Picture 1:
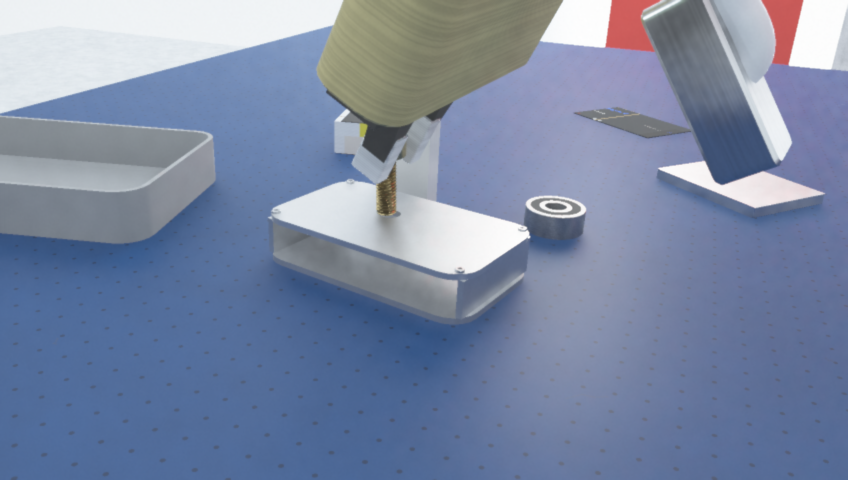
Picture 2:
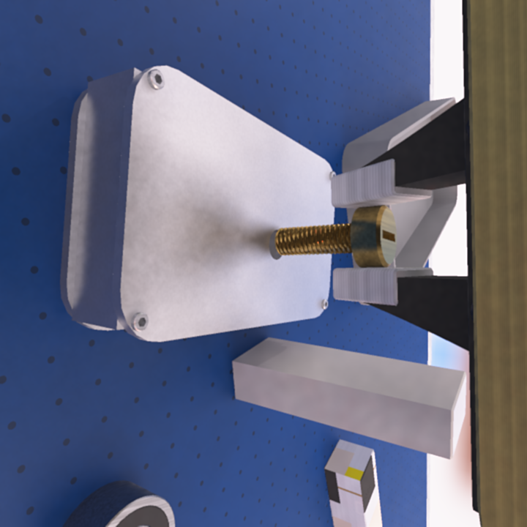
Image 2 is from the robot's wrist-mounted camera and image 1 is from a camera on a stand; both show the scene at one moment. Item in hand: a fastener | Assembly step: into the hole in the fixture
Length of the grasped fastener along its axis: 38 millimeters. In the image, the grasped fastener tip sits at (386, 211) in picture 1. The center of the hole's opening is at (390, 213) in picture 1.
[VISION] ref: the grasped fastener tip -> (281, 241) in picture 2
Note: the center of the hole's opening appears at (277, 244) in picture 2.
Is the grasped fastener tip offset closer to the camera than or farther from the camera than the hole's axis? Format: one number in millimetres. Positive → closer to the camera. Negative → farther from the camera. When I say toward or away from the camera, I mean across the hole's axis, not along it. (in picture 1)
0

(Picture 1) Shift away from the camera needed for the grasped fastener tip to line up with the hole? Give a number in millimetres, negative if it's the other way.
0

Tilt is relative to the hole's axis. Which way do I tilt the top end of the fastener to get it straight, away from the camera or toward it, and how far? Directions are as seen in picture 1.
Away from the camera, 3.2 degrees

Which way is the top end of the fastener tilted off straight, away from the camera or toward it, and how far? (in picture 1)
Toward the camera, 3.2 degrees

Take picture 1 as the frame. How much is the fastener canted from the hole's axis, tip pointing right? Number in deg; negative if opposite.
2.0
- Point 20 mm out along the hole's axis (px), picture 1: (391, 173)
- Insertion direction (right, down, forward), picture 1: [-0.05, 0.92, 0.40]
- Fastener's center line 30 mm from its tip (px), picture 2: (364, 237)
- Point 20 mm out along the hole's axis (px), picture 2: (329, 246)
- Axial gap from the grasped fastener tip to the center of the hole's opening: 1 mm
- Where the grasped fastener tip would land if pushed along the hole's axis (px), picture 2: (279, 241)
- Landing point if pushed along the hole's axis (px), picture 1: (386, 213)

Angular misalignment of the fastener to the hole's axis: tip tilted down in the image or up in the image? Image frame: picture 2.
Down

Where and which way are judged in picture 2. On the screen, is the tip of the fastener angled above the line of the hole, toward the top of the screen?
No
